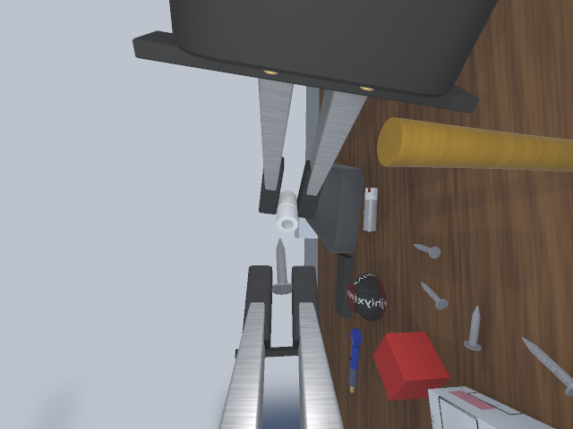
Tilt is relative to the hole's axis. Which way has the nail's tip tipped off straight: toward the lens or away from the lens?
Toward the lens, by 10°.

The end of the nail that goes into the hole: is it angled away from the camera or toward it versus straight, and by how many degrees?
Toward the camera, 10°

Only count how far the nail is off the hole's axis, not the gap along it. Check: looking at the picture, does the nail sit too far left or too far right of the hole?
Too far left

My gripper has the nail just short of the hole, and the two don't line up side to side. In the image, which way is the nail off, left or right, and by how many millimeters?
Left, 4 mm

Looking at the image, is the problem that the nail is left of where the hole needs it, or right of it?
It's left of it.

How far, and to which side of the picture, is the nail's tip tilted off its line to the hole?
3° to the left

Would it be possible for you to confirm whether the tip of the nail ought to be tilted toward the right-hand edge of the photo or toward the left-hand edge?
It ought to be tilted toward the right-hand edge.

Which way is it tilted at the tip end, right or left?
left
